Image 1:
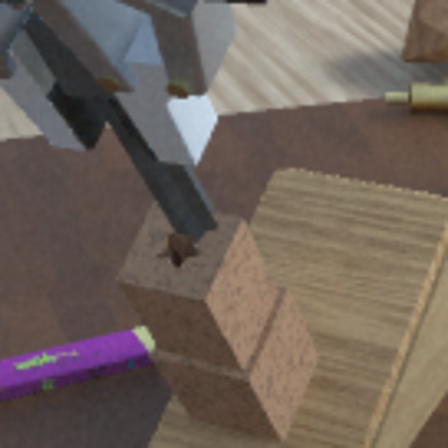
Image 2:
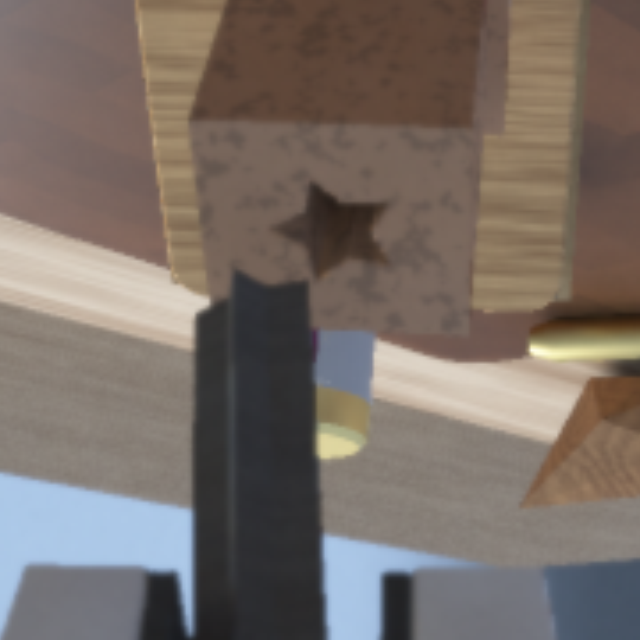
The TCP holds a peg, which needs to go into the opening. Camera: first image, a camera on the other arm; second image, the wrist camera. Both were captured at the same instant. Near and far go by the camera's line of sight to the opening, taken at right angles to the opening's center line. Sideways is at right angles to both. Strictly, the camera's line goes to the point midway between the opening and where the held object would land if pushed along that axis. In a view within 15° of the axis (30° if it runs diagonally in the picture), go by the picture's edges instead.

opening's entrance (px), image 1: (179, 248)
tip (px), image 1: (199, 225)
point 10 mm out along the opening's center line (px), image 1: (165, 224)
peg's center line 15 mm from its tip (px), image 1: (173, 181)
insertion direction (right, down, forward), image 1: [0.28, 0.51, 0.81]
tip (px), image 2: (258, 309)
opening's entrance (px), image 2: (334, 232)
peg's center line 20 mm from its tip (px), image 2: (262, 499)
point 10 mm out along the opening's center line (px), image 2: (320, 310)
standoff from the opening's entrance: 6.4 mm
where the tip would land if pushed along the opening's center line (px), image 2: (269, 260)
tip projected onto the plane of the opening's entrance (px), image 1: (207, 241)
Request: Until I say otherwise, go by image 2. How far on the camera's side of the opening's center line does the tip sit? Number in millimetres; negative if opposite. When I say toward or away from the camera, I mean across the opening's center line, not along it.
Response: -4.5
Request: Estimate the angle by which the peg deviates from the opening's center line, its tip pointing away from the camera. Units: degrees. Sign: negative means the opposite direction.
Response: -3.1
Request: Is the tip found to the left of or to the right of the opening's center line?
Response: left
